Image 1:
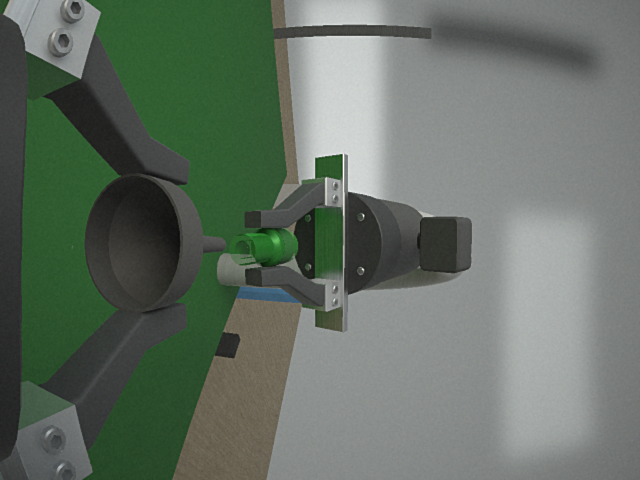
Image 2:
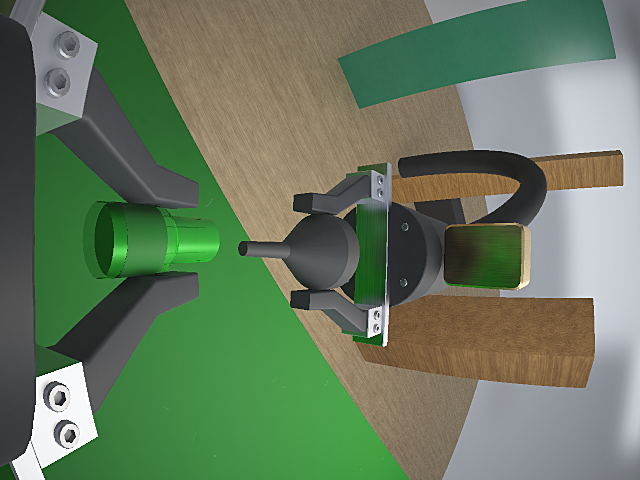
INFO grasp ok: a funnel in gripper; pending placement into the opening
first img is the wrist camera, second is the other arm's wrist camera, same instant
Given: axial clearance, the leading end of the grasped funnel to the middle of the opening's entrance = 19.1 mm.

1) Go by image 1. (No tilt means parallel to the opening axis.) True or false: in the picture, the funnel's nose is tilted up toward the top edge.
False
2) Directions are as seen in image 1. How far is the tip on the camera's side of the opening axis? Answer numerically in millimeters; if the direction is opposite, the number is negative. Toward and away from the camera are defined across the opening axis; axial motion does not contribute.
1.8
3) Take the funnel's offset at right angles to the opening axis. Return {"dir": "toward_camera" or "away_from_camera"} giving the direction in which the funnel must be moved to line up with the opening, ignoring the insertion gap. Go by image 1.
{"dir": "away_from_camera"}
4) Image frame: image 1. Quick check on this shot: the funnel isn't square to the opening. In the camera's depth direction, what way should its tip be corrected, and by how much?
Toward the camera, 11°
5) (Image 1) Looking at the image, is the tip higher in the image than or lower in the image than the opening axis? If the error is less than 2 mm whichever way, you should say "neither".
higher
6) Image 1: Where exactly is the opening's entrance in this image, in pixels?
(242, 249)
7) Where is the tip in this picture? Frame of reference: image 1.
(219, 244)
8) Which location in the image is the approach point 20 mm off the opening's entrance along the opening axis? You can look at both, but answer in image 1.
(215, 252)
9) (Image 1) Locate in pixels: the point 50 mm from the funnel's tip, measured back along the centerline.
(141, 243)
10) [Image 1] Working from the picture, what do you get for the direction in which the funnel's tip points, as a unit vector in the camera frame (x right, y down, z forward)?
[0.18, 0.02, 0.98]
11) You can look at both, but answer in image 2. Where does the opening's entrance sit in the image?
(204, 239)
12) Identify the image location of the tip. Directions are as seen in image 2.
(242, 248)
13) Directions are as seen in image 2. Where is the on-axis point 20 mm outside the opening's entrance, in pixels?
(241, 239)
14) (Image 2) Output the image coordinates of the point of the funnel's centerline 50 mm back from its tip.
(320, 251)
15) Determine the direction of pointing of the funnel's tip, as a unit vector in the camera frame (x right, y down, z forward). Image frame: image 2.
[-0.60, -0.05, -0.80]
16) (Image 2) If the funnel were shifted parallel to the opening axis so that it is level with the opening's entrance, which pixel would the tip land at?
(207, 249)
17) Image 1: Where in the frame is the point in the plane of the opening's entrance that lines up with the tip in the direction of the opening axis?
(244, 242)
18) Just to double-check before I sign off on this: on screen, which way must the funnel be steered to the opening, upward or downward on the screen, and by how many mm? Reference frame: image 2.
Upward, 3.3 mm
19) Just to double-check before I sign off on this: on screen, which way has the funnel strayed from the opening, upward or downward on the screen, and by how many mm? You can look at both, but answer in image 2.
Downward, 3.3 mm
